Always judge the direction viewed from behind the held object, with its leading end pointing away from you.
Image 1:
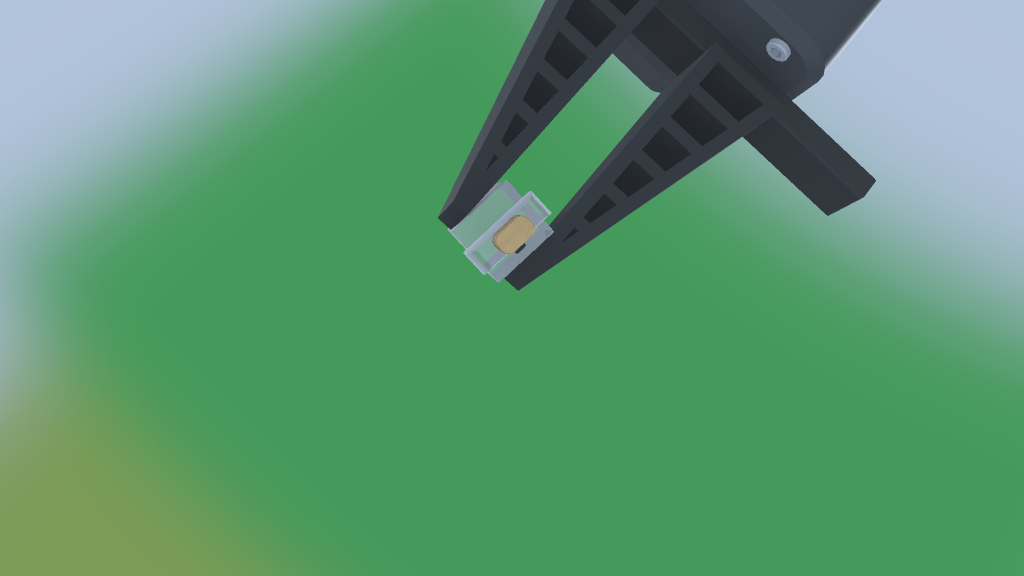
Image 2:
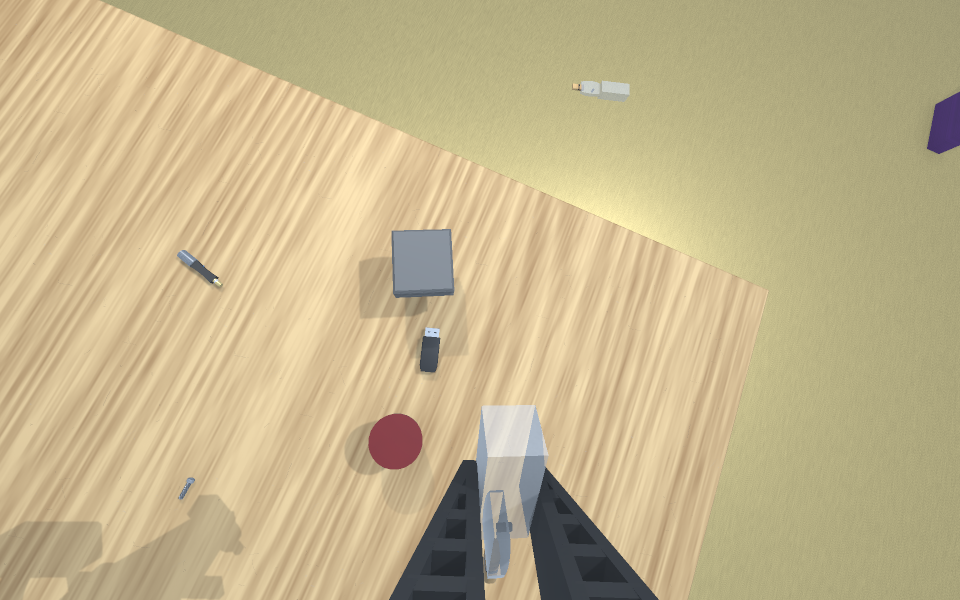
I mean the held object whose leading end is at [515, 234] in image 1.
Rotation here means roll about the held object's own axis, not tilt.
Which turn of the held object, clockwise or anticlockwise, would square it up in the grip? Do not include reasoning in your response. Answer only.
clockwise
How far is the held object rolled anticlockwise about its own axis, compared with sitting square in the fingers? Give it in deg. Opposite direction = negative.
5
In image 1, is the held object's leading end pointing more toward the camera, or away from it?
toward
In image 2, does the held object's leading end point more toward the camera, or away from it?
away
